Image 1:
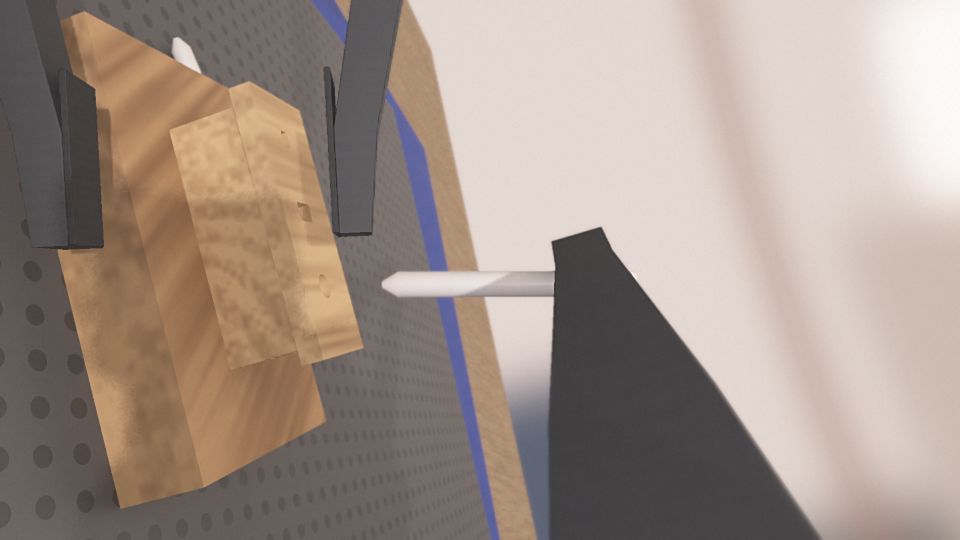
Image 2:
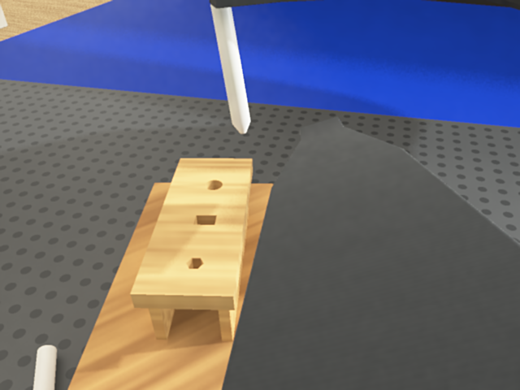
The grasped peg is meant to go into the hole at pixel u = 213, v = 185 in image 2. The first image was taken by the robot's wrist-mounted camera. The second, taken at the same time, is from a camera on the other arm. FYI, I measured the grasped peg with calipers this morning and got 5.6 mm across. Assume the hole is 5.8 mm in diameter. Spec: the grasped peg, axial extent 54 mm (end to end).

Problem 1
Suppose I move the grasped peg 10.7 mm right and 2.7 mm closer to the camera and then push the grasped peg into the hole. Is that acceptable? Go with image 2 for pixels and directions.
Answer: No. That move goes the wrong way. Tilt the grasped peg's rear end 5.9° right and 16.8° closer to the camera, pivoting on its tip. Move the grasped peg 10.7 mm left and 2.7 mm closer to the camera. Then push it straight in.
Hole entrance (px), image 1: x=324, y=286
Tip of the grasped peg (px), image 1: x=382, y=284
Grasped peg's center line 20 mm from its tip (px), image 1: x=475, y=284
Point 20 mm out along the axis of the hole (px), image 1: x=404, y=262
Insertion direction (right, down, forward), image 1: [-0.95, 0.28, 0.15]
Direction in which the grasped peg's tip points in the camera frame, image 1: [-1.00, 0.00, 0.02]
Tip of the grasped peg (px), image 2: x=243, y=133
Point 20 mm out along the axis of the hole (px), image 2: x=207, y=130
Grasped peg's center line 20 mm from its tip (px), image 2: x=231, y=67
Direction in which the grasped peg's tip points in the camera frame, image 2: [0.16, 0.93, 0.34]
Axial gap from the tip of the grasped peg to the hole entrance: 16.8 mm
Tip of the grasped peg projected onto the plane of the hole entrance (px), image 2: x=245, y=177
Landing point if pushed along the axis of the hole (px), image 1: x=311, y=305
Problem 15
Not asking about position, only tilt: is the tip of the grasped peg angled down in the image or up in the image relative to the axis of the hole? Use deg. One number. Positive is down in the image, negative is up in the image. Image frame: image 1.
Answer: -16.3
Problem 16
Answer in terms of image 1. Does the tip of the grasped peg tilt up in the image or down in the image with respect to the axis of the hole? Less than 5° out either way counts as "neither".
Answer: Up
